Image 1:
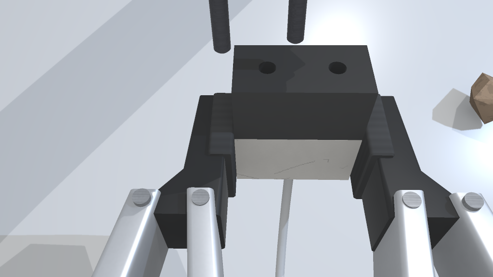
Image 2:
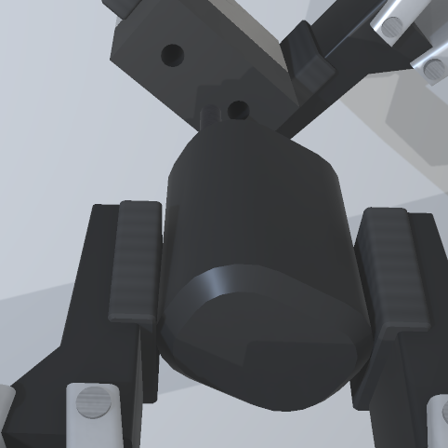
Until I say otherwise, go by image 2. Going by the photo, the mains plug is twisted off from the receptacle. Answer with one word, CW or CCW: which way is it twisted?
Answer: CCW
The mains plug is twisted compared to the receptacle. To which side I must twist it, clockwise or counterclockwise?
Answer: Clockwise
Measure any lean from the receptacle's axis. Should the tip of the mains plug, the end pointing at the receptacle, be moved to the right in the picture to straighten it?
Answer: No
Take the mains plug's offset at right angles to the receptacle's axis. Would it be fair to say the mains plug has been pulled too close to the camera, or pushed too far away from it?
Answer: pushed
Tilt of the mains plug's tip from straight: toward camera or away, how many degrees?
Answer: Toward, 4°
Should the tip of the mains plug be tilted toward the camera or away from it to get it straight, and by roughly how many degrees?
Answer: Away from the camera, 4°
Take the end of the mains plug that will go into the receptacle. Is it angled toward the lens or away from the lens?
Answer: Toward the lens
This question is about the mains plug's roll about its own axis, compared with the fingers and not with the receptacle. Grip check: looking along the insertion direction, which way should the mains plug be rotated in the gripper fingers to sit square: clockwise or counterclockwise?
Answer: Counterclockwise
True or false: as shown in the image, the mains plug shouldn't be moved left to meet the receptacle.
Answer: False
